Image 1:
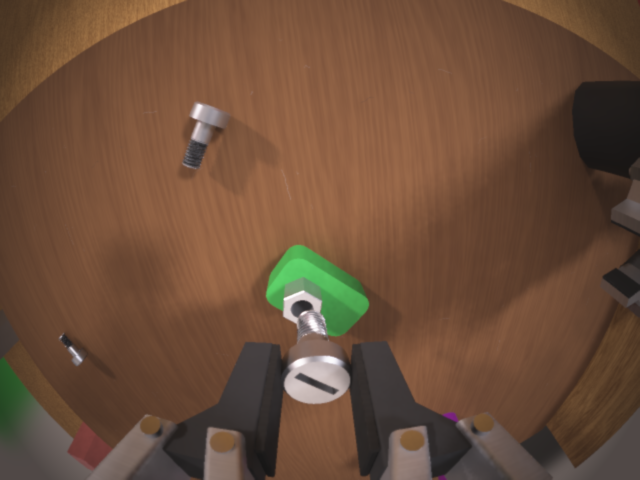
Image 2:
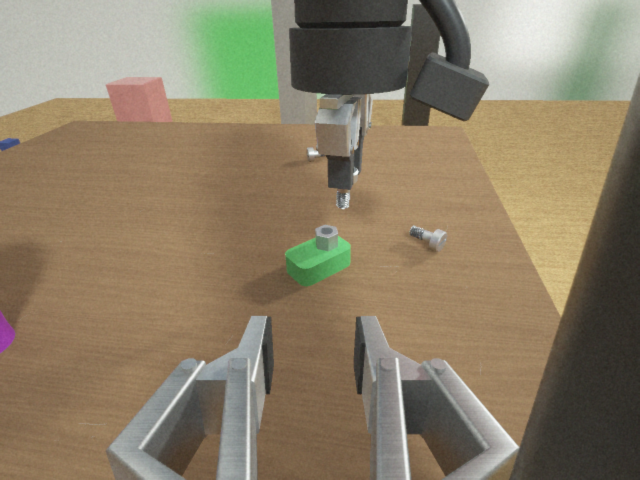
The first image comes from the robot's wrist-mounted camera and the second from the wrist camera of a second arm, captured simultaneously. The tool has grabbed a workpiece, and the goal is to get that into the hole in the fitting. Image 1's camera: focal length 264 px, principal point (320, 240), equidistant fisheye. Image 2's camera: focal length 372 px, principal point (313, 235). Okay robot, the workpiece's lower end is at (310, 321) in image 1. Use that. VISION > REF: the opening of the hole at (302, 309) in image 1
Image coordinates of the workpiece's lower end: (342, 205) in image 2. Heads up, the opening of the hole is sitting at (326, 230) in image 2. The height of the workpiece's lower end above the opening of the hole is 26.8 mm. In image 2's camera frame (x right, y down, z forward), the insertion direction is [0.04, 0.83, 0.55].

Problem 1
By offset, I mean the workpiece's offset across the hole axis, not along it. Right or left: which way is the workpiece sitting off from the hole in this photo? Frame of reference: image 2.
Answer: right

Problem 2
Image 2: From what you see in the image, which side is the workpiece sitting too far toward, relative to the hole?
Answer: The right

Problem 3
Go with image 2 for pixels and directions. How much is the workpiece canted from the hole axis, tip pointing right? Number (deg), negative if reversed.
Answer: -3

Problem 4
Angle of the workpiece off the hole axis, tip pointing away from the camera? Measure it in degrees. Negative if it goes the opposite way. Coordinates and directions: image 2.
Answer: +1

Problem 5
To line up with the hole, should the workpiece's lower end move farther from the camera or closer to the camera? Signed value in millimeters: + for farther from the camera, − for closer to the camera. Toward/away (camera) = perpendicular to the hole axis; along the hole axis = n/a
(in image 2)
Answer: +7
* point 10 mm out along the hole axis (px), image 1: (302, 322)
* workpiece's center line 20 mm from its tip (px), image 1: (314, 359)
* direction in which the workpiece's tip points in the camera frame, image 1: [-0.08, -0.29, 0.95]
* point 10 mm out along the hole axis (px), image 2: (326, 220)
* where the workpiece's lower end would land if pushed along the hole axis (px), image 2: (342, 235)
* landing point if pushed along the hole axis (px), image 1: (308, 283)

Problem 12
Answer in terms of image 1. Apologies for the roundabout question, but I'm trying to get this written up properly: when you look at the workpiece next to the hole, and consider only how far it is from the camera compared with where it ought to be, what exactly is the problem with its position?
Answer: It's too close to the camera

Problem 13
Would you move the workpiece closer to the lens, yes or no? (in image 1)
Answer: No

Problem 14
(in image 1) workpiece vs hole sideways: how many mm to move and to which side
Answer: 3 mm, left

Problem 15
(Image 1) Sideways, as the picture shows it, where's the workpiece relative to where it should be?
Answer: Too far right
